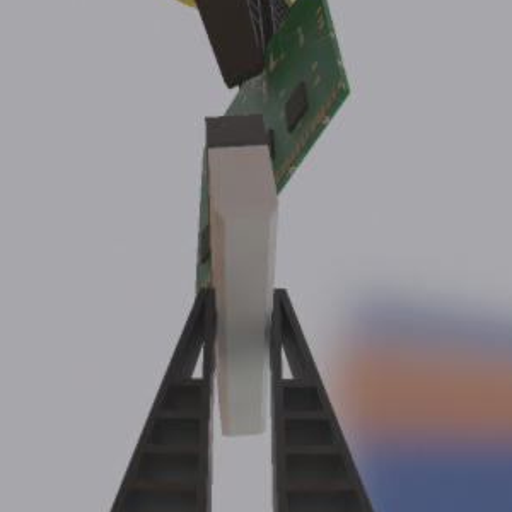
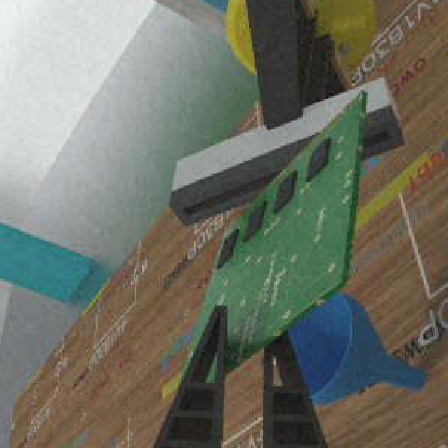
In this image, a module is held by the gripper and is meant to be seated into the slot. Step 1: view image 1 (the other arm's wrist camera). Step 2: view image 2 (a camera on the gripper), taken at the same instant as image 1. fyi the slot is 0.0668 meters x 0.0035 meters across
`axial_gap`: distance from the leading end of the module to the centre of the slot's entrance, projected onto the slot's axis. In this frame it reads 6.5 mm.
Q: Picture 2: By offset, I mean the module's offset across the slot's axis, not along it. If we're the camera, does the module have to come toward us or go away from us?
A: away from us

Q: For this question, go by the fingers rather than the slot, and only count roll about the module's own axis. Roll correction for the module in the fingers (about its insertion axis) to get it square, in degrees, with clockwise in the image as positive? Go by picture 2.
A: -31.8°

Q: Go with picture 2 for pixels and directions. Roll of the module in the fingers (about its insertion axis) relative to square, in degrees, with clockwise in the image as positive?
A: 31.8°

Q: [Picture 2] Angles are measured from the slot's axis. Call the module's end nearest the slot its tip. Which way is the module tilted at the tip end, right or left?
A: Right

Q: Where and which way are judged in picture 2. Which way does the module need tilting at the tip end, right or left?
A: Left

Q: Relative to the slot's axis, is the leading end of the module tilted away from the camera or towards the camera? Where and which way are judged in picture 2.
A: away

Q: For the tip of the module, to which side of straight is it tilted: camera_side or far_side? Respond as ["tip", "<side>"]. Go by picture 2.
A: ["tip", "far_side"]

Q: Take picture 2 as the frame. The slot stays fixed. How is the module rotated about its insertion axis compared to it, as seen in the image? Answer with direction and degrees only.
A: counterclockwise 27.8 degrees
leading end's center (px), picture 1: (264, 210)
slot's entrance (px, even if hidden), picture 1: (233, 254)
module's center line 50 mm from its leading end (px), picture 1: (258, 92)
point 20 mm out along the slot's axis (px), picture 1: (225, 188)
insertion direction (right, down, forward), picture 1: [0.14, 0.74, -0.66]
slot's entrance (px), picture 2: (282, 176)
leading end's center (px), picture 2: (289, 166)
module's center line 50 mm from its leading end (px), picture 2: (258, 301)
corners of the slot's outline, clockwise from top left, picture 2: (183, 210), (386, 131), (390, 140), (189, 217)
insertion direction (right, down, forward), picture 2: [-0.01, -0.73, 0.69]
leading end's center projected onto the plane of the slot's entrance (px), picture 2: (289, 152)
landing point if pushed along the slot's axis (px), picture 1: (267, 232)
